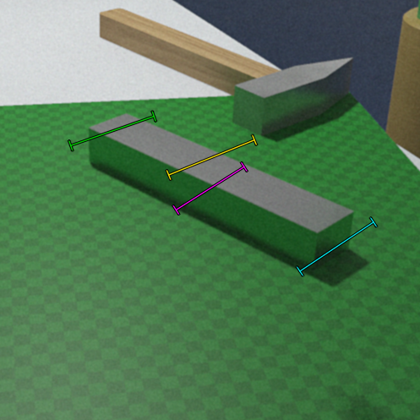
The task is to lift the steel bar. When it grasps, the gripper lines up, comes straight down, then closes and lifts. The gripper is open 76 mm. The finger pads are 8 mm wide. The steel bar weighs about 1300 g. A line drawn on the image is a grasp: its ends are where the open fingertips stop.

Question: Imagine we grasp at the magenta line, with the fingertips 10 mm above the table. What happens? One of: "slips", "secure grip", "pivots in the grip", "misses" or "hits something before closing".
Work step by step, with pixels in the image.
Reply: Open fingertips: (176, 209) and (244, 166)
Way in: clear.
The fingers overlap it by 16 mm from their tips.
Width at the pads: 37 mm
Once gripped, the pads press on it about 5° from head-on.
Weight: about 1300 g
Center of mass: (209, 183), 1 mm horizontally from the middle of where it's gripped
The pads can hold that.
Answer: secure grip
